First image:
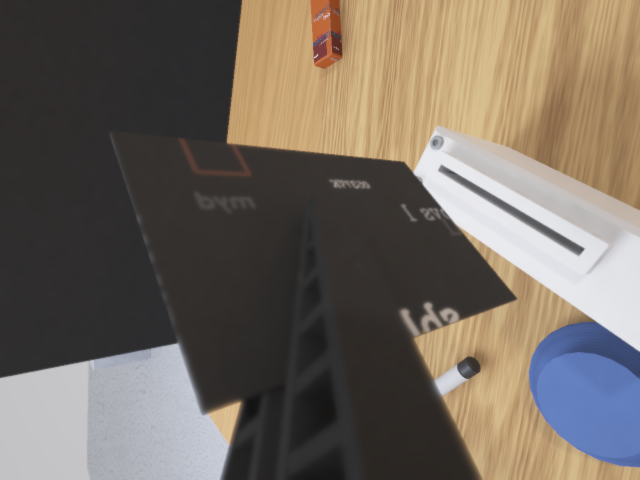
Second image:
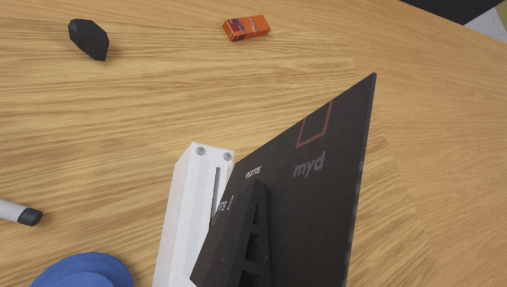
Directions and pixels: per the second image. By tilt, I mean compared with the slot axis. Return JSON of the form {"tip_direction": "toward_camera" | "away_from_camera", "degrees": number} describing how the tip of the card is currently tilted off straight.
{"tip_direction": "away_from_camera", "degrees": 3}
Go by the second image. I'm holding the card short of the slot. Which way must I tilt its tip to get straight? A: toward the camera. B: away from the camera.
A
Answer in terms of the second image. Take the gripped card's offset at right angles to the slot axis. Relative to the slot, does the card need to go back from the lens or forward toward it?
Back from the lens, 6.8 mm.
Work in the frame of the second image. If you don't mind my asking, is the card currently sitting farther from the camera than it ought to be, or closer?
closer
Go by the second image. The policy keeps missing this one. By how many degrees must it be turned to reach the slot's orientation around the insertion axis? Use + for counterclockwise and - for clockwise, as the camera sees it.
16°
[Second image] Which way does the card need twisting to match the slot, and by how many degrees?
Counterclockwise, 16°
